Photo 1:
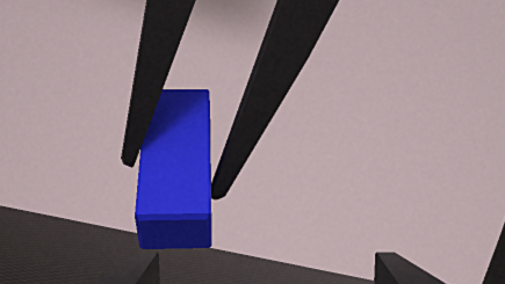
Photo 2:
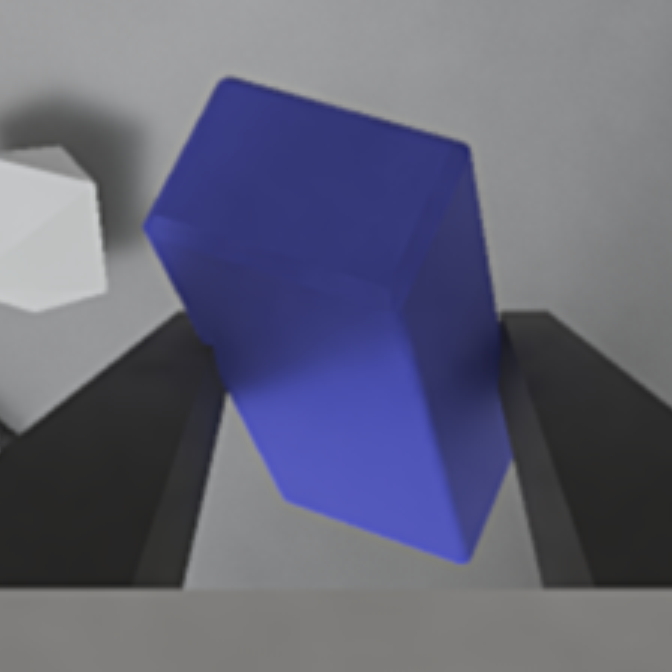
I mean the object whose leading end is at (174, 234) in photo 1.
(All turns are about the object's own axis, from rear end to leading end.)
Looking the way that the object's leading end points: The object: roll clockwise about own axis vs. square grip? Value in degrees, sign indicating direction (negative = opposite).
23.1
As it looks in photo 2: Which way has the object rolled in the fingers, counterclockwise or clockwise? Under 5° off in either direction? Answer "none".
Clockwise
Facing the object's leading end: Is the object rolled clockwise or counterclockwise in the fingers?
Counterclockwise
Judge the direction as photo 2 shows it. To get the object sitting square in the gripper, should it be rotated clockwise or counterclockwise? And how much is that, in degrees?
Counterclockwise, 23.1°
